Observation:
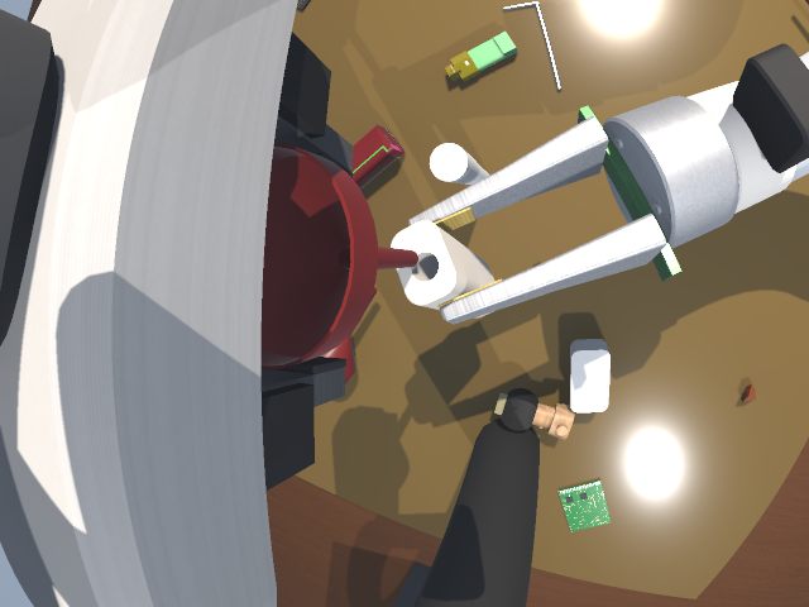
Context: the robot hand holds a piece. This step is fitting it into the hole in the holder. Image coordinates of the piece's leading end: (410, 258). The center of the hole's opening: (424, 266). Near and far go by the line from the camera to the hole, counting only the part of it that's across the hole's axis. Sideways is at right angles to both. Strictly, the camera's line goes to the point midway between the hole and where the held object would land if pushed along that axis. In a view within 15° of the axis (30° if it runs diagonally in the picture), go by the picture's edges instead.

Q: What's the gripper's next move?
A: Tilt the piece's back end 8° up in the image and 7° away from the camera, pivoting on its leading end. Move the piece 6.5 mm toward the camera. Then slide it straight in.
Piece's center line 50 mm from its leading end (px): (348, 257)
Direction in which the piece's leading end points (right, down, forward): [0.39, -0.09, 0.92]
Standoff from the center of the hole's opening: 2.1 mm
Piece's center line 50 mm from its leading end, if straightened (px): (341, 227)
